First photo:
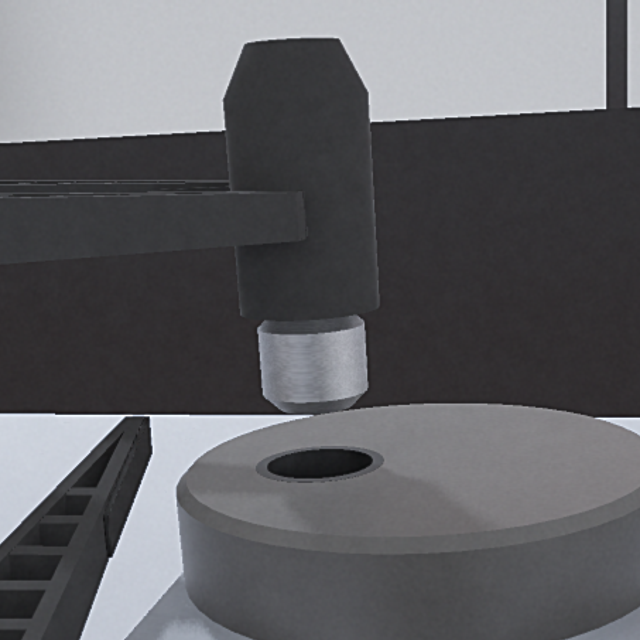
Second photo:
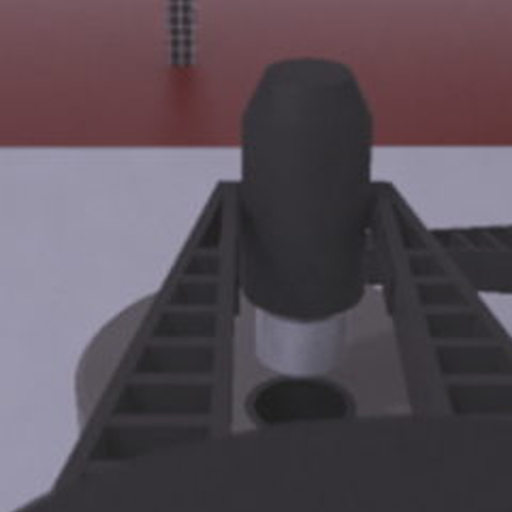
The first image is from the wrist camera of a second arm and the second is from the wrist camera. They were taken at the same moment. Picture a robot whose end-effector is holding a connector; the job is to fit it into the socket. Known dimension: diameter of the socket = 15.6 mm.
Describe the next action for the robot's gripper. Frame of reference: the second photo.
It's lined up and straight, so push it straight in.
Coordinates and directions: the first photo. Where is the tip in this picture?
(316, 405)
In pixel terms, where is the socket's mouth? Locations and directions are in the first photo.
(319, 463)
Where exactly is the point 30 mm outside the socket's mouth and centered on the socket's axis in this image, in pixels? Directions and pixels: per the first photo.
(306, 257)
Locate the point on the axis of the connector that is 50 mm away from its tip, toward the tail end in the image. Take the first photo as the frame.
(292, 42)
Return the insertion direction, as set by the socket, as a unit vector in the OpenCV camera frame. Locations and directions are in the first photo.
[0.05, 0.97, 0.25]
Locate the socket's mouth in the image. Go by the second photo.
(300, 405)
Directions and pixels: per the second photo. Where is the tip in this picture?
(301, 361)
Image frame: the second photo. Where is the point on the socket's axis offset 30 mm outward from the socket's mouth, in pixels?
(304, 246)
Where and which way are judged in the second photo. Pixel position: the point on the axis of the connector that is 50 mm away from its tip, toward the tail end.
(308, 71)
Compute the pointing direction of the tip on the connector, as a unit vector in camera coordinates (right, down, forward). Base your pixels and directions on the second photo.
[-0.01, 0.91, 0.41]
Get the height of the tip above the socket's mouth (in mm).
8.7 mm
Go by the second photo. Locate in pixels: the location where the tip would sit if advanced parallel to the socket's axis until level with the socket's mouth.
(300, 405)
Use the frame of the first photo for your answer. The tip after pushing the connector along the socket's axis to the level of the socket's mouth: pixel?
(320, 463)
